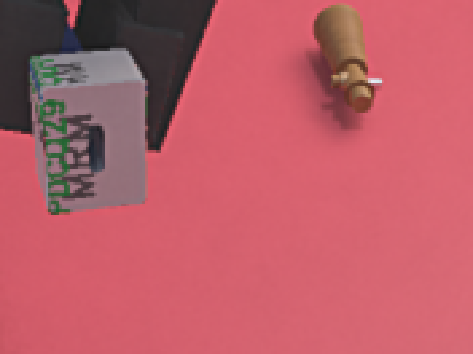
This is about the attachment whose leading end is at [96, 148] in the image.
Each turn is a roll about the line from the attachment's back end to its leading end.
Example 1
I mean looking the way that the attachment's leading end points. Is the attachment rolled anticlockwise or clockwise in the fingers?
clockwise

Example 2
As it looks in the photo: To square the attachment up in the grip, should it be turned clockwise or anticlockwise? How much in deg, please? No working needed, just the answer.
16° clockwise

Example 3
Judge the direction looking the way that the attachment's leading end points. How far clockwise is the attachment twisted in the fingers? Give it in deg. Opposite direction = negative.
+16
